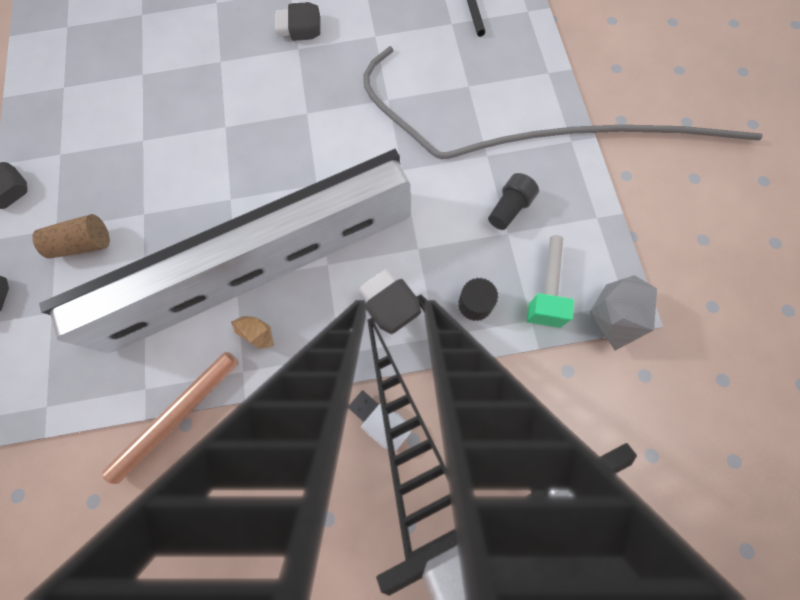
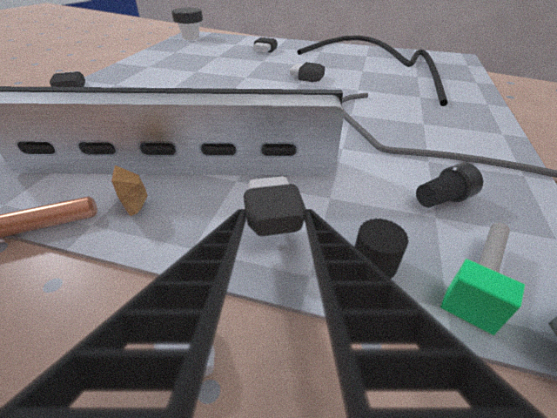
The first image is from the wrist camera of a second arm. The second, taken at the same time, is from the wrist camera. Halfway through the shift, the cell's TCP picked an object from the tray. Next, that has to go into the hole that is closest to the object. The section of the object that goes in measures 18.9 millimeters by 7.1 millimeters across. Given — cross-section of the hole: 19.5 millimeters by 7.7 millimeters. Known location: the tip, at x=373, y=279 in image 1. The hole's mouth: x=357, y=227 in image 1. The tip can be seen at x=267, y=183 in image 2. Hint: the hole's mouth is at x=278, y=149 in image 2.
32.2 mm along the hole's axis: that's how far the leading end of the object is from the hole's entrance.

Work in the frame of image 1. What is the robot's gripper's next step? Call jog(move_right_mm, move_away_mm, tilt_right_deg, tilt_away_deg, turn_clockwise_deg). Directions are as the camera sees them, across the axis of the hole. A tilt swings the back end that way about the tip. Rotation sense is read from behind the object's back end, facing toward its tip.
jog(5.2, 1.1, -10, 0, 1)
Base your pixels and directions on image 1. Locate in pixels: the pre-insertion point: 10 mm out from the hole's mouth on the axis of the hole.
x=365, y=242
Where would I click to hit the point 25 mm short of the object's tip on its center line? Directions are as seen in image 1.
x=400, y=315
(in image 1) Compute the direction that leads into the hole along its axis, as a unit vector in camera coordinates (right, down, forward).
[-0.43, -0.86, 0.27]
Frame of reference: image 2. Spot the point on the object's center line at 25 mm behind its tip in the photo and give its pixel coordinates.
x=277, y=218
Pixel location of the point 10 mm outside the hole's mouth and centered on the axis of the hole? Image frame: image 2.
x=278, y=159
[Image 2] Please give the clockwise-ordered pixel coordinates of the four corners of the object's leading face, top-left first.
x=247, y=179, x=287, y=175, x=287, y=187, x=248, y=191
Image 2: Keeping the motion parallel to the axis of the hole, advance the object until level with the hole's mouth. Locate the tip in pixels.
x=269, y=148
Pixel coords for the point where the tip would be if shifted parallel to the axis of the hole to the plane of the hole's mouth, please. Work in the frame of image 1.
x=349, y=230
